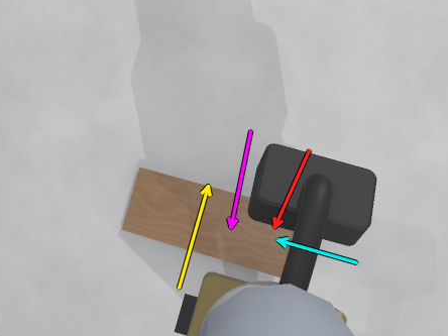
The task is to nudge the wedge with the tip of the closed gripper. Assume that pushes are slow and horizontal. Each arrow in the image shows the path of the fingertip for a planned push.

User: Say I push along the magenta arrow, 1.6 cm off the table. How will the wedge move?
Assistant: It slides along with almost no turn.
